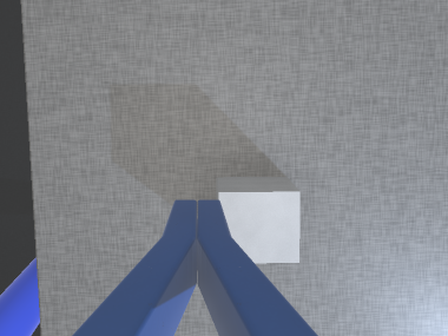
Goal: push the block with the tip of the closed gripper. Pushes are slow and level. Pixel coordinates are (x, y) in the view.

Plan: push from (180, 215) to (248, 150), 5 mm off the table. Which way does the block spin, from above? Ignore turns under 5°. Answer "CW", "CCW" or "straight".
CW
